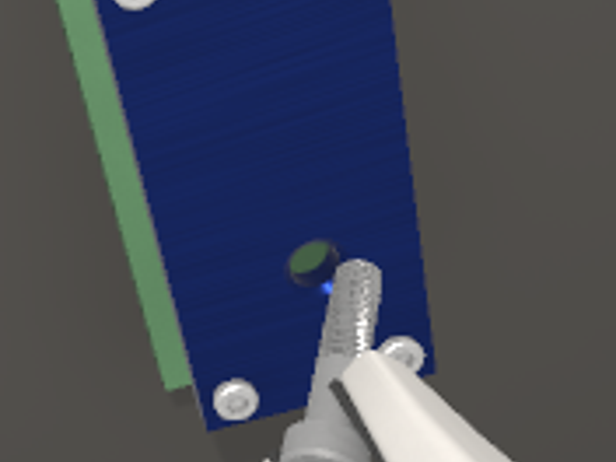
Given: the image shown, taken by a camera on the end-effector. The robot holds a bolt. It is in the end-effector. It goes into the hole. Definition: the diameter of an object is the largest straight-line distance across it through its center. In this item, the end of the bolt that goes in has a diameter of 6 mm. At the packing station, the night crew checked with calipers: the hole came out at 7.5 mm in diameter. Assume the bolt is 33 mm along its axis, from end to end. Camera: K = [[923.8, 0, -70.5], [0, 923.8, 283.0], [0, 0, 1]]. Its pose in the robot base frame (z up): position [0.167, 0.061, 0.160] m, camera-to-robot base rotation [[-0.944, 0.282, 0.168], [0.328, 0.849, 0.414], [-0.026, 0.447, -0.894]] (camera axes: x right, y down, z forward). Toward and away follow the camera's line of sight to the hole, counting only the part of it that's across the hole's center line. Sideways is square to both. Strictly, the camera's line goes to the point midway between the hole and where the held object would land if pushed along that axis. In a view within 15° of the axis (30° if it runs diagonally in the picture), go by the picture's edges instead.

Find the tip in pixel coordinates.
(358, 274)
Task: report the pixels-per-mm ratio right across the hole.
6.9
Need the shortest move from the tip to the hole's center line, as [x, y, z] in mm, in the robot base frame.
[1.4, 5.8, 0.0]
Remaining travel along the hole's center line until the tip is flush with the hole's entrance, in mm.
15 mm
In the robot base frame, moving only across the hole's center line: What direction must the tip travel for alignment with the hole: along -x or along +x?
+x
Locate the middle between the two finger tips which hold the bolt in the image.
(318, 424)
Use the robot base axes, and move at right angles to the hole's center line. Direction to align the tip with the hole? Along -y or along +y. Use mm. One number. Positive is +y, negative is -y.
6
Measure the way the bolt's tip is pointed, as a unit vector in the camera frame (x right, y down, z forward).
[0.40, -0.71, 0.58]
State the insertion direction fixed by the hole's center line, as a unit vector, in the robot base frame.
[0.00, 0.00, -1.00]
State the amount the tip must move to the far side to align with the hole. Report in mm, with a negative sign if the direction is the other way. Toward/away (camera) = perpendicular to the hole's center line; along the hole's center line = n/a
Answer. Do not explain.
5
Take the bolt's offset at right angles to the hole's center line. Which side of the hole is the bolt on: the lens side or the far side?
the lens side
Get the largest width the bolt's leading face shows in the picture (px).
47
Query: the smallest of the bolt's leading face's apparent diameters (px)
30
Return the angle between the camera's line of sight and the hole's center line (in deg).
33
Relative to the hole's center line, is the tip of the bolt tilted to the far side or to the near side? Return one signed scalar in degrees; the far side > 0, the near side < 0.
0
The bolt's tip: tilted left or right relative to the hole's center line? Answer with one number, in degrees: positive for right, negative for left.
32
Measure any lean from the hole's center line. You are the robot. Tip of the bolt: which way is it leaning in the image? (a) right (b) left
a
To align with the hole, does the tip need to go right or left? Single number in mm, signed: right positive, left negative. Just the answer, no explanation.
-4
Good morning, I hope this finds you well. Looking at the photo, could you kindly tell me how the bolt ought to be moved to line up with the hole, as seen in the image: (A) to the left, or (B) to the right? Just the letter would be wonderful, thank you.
A
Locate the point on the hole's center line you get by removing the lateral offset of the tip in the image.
(353, 313)
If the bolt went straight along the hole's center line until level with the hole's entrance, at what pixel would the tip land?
(321, 232)
